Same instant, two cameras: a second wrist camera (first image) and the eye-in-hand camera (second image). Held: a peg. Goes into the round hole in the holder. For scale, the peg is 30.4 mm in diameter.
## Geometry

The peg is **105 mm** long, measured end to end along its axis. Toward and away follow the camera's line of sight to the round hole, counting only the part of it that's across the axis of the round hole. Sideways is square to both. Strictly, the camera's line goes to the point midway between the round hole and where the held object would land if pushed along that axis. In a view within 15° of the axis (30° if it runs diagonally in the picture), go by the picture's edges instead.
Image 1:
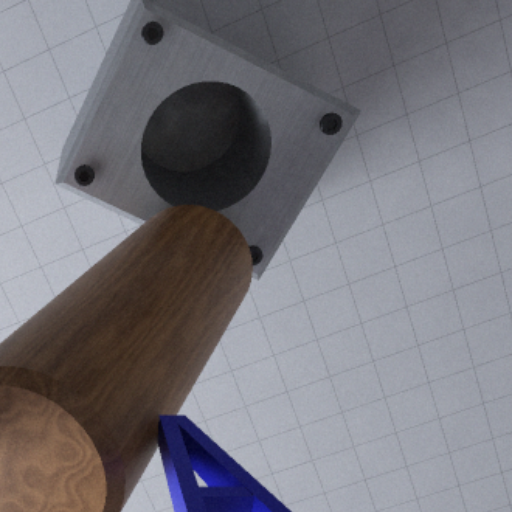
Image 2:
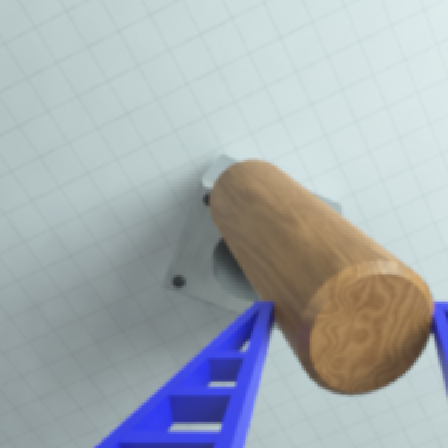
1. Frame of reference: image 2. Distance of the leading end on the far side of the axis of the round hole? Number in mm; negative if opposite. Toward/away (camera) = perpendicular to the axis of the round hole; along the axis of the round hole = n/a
-26

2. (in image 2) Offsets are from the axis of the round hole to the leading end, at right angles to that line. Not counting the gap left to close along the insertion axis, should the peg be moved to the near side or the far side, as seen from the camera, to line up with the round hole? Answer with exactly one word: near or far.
far

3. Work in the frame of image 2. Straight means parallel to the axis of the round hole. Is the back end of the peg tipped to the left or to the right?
right

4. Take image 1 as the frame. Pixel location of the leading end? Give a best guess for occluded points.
[191, 264]

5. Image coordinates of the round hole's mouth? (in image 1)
[205, 149]

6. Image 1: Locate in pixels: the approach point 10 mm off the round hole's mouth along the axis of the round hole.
[210, 157]

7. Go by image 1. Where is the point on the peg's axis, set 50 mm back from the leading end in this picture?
[131, 335]

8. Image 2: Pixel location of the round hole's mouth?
[252, 264]

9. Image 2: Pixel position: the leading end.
[251, 201]

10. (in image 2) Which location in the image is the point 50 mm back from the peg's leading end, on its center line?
[293, 246]

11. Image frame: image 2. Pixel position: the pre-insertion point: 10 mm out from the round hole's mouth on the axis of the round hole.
[249, 274]

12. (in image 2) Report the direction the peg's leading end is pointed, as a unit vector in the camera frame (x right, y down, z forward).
[-0.38, -0.36, 0.85]

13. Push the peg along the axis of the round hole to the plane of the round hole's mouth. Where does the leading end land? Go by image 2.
[253, 196]

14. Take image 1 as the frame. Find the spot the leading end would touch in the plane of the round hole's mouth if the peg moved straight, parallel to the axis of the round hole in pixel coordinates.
[188, 256]

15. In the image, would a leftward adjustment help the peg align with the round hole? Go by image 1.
No

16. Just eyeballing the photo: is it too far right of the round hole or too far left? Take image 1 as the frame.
It's too far left.
